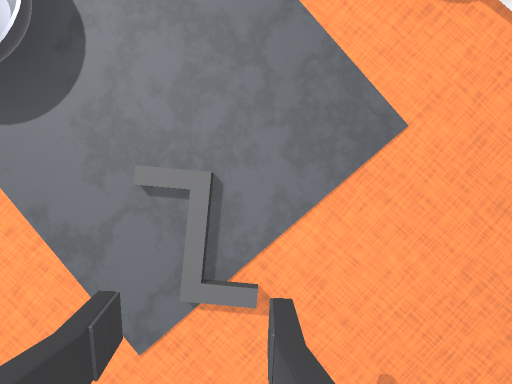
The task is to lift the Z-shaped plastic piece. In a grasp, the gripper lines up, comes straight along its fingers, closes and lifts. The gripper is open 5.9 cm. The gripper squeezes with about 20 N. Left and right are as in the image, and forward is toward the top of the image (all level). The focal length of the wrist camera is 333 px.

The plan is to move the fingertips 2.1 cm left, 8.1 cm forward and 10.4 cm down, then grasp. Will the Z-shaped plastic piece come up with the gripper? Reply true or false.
false

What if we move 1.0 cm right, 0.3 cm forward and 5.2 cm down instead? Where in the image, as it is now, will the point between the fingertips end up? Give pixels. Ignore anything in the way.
[230, 281]

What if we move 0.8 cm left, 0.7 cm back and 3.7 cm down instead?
[192, 307]

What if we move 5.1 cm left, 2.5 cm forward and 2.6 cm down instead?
[98, 247]

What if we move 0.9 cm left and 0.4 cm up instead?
[169, 322]
